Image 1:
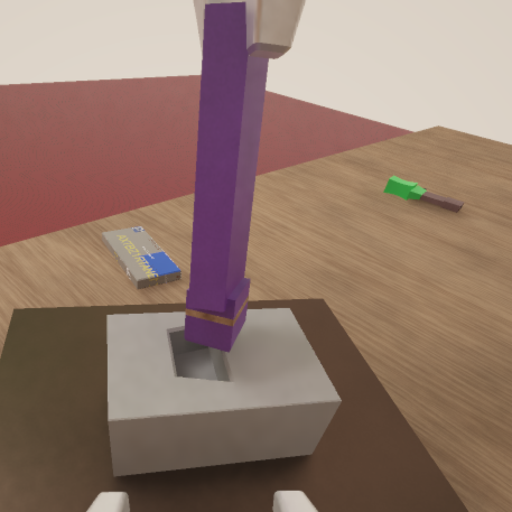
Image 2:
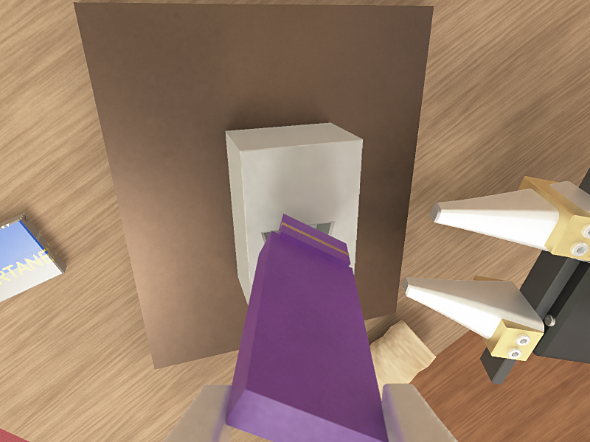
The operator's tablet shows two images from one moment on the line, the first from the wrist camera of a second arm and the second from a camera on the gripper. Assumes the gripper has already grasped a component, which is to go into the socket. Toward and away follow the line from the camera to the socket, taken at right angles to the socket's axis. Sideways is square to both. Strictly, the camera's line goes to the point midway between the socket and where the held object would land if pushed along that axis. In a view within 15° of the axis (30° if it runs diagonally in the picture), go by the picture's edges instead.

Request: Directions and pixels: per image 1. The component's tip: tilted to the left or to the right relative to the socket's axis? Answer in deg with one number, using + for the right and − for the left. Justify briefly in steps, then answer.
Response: Tip at [215, 333]
50 mm back along its center line: [230, 164]
If it were straight, that would be at [242, 176]
The difference has a component of 13.6 px to the left
At about 3.94 px/mm, that's 13.6 / 3.94 = 3.5 mm
Its back end leans asin(3.5 / 50) = 4° that way, so its tip points to the right
Final answer: +4
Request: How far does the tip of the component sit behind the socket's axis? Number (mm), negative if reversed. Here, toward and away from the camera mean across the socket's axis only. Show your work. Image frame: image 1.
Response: Image 1: tip at [215, 333], socket at [197, 350]
Image 2: tip at [305, 243], socket at [299, 246]
Let g be the gap along the axis, d the offset away from image 1's camera, and s the offset to the right in image 1
s ≈ 5.0 mm
In image 1 it looks 6.2 mm out along the axis: 0.72 g + 0.7 d - 0.02 s = 6.2
In image 2 it looks 0.4 mm out along the axis: 0.56 g - 0.6 d - 0.57 s = 0.4
Solving: g = 7.3 mm, d = 1.4 mm
Final answer: +1.4
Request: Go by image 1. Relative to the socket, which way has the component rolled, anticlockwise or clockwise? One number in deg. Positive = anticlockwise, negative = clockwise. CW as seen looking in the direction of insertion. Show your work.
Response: Across its tip, its midline runs from [194, 329] to [237, 336]
Matched to the socket, that would run from [193, 333] to [236, 332]
So it's rolled about 28° clockwise
Final answer: -28
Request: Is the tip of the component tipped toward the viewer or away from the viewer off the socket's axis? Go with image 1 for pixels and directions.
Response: Toward
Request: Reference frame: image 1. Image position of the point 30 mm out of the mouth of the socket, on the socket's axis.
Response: [207, 274]
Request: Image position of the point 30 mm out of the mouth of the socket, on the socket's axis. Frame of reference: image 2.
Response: [327, 288]
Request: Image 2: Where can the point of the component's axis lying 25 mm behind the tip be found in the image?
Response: [306, 279]
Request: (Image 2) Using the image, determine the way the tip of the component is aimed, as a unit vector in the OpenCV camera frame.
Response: [0.01, -0.41, 0.91]
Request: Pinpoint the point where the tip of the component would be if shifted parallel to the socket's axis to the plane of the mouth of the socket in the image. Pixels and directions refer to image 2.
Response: [299, 235]
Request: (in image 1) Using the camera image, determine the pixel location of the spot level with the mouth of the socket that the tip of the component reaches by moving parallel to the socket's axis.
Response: [212, 349]
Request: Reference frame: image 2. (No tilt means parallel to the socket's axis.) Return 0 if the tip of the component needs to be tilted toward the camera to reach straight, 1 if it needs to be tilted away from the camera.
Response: 0
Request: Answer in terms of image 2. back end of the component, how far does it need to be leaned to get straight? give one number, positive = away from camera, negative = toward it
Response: +11°
